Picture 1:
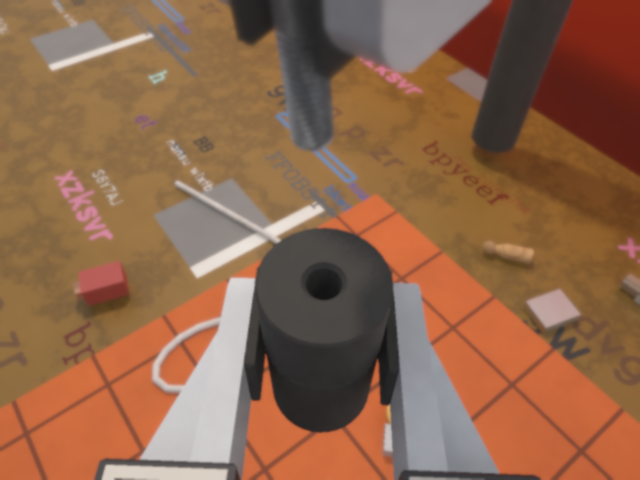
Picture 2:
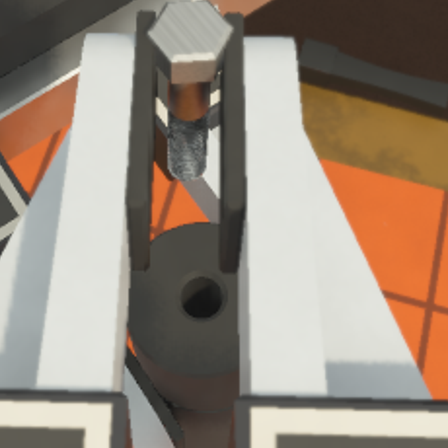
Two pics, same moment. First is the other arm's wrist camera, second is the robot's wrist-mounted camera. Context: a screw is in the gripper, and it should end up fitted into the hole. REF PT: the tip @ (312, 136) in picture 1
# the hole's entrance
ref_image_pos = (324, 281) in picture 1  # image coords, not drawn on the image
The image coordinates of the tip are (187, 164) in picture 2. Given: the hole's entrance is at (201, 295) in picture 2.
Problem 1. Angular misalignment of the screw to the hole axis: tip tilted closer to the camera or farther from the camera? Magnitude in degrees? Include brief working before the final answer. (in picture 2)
If it were straight, the screw would be seen about 27° from end-on
It's seen about 29° from end-on
Its rear end leans 29 - 27 = 2° farther from the camera, so its tip points closer to the camera
So: closer, 2°
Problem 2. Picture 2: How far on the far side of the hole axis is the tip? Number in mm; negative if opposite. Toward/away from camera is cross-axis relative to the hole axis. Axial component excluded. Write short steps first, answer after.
Picture 2: tip at (187, 164), hole at (201, 295)
Picture 1: tip at (312, 136), hole at (324, 281)
Let g be the gap along the axis, d the offset away from picture 2's camera, and s the offset to the right in picture 2
s ≈ 0.1 mm
In picture 2 it looks 12.7 mm out along the axis: 0.34 g + 0.94 d = 12.7
In picture 1 it looks 13.1 mm out along the axis: 0.52 g - 0.75 d + 0.41 s = 13.1
Solving: g = 29.3 mm, d = 2.9 mm
So: 2.9
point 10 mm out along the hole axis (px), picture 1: (325, 239)
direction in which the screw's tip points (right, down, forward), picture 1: [0.08, 0.58, 0.81]
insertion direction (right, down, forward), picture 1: [0.00, 0.58, 0.81]
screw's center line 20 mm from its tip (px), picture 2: (189, 48)
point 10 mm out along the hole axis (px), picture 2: (197, 264)
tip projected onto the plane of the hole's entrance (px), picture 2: (199, 273)
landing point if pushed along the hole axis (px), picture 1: (313, 296)
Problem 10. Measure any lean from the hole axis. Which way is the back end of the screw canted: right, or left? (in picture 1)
It's canted left.
